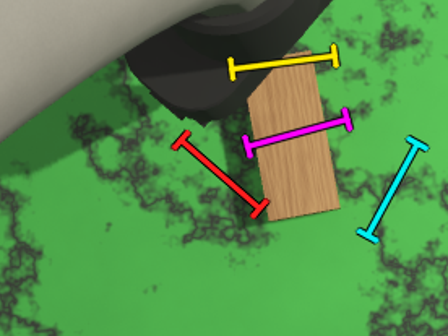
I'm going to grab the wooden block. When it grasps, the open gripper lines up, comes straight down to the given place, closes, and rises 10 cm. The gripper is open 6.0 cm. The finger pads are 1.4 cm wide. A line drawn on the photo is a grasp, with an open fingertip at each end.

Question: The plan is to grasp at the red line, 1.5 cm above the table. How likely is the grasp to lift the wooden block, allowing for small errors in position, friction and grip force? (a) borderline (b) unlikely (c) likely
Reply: b
